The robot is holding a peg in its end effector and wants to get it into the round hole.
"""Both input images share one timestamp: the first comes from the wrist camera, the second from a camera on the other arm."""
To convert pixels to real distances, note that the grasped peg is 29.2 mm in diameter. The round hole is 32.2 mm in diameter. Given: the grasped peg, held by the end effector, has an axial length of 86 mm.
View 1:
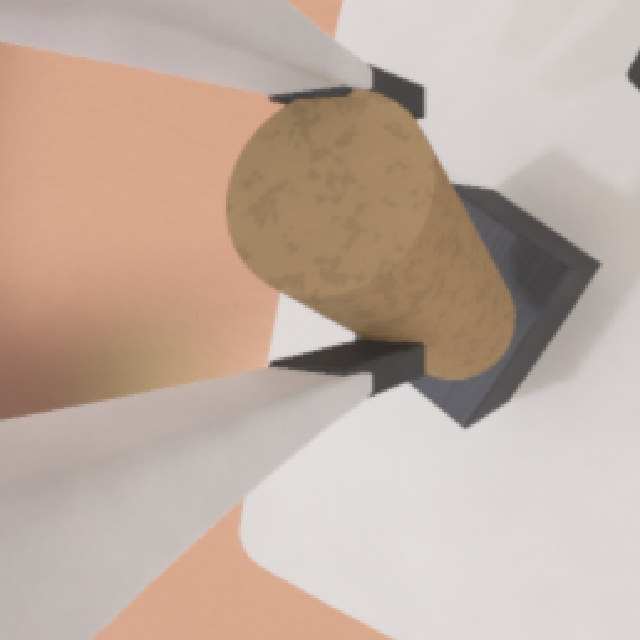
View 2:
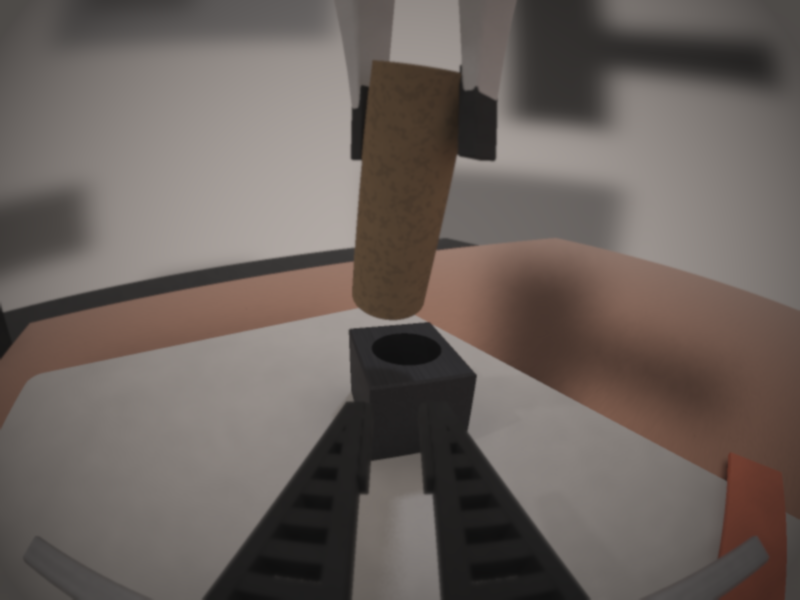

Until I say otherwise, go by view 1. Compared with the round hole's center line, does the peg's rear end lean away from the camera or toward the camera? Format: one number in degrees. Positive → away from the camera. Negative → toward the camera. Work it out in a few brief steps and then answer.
Tip at (454, 319)
50 mm back along its center line: (398, 262)
If it were straight, that would be at (342, 350)
The difference has a component of 66.2 px toward the camera
At about 4.88 px/mm, that's 66.2 / 4.88 = 13.6 mm
Its rear end leans asin(13.6 / 50) = 16° that way, so its tip points away from the camera
Answer: -16
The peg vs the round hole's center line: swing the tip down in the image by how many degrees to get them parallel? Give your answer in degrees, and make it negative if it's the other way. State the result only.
-14
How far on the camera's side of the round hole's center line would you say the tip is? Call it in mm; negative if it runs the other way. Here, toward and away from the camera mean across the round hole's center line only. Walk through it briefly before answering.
View 1: tip at (454, 319), round hole at (452, 307)
View 2: tip at (388, 294), round hole at (406, 347)
Let g be the gap along the axis, d the offset away from view 1's camera, and s the offset downward in view 1
s ≈ 3.2 mm
In view 1 it looks 0.1 mm out along the axis: 0.41 g + 0.91 d - 0.02 s = 0.1
In view 2 it looks 20.8 mm out along the axis: 0.89 g + 0.42 d + 0.18 s = 20.8
Solving: g = 28.8 mm, d = -12.8 mm
Answer: 12.8
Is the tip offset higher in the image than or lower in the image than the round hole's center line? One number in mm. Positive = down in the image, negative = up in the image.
3.2
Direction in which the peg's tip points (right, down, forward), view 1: [0.27, 0.31, 0.91]
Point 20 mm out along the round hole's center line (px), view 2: (408, 307)
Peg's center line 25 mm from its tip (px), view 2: (396, 241)
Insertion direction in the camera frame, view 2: [-0.02, 0.94, 0.34]
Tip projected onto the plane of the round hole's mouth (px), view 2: (387, 358)
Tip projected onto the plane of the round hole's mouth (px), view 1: (496, 307)
